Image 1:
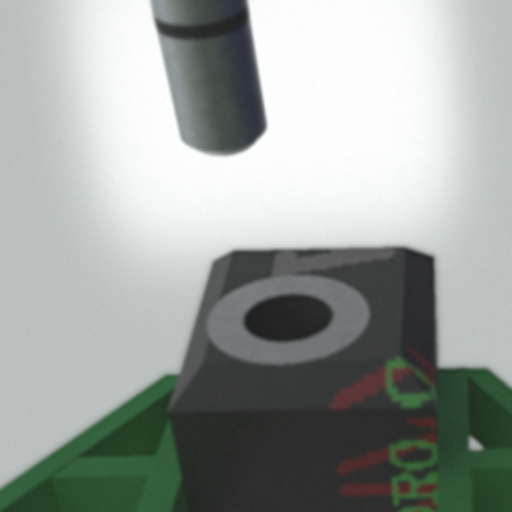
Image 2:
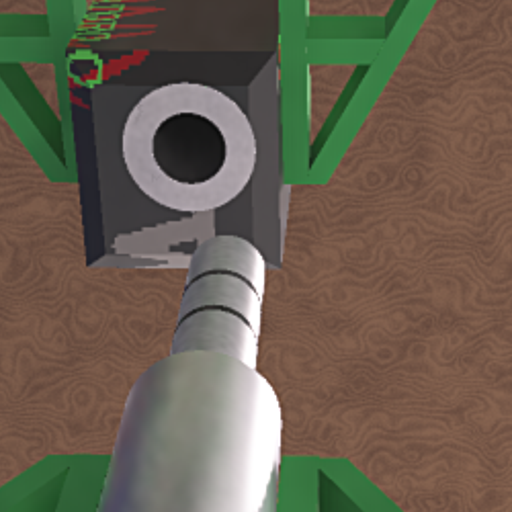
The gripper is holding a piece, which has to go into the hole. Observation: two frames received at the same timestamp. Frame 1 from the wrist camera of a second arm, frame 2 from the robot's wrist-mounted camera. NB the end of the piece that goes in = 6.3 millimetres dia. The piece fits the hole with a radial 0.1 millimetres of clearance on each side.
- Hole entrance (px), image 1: (288, 317)
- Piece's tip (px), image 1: (226, 142)
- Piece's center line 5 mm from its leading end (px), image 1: (213, 76)
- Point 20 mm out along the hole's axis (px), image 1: (254, 46)
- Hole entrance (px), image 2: (189, 148)
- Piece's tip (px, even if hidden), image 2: (227, 267)
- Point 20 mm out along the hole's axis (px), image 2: (163, 239)
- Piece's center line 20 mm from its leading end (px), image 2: (212, 363)
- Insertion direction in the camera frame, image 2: [0.01, -0.55, 0.84]
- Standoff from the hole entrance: 10.7 mm
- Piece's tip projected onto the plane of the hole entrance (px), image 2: (236, 218)
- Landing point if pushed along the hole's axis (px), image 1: (245, 272)
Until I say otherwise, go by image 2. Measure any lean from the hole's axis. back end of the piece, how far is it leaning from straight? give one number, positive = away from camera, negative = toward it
-4°
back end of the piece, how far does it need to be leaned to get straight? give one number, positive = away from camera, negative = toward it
+4°
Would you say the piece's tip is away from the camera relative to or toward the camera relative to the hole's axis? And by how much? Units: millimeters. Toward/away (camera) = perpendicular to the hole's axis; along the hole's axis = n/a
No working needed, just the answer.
5.2 mm away
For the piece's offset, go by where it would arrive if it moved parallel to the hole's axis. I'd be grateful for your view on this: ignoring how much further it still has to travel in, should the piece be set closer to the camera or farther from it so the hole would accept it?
closer
